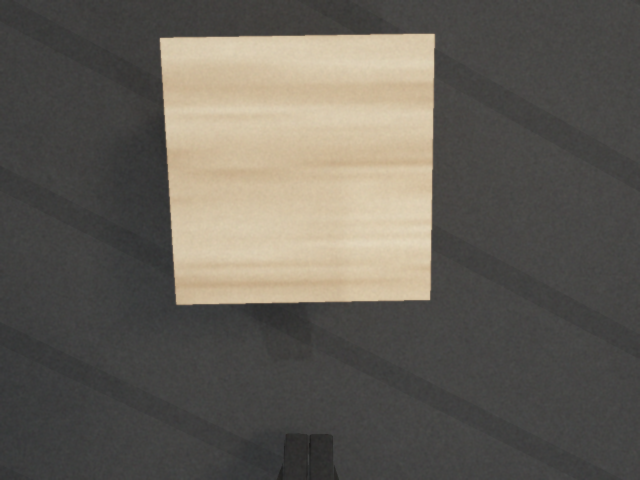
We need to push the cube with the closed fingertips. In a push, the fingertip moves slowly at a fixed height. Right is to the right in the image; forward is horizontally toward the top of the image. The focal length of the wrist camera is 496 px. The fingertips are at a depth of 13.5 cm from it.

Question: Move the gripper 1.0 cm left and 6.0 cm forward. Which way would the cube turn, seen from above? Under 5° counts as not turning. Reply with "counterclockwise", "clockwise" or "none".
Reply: clockwise
